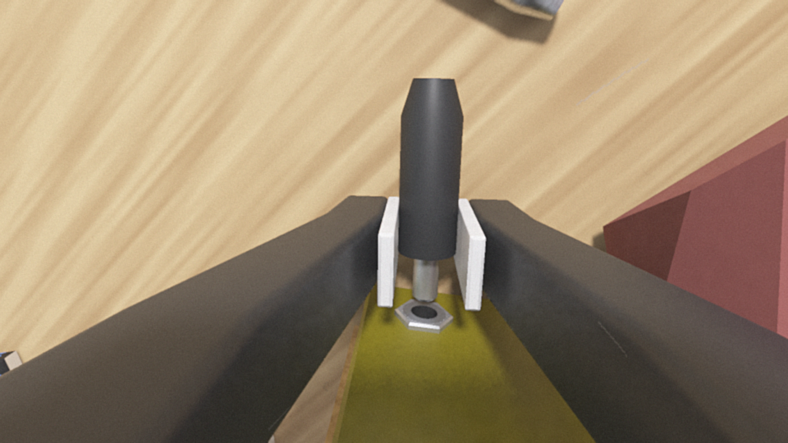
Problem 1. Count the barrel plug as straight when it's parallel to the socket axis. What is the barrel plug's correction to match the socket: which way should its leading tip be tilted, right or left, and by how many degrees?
Left, 6 degrees
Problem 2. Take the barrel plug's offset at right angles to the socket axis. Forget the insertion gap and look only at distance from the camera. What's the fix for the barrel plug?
Move it toward the camera.
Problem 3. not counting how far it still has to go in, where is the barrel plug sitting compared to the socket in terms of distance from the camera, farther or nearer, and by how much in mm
farther, 3.0 mm
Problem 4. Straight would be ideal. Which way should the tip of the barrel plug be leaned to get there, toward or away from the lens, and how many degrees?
Away from the lens, 2°
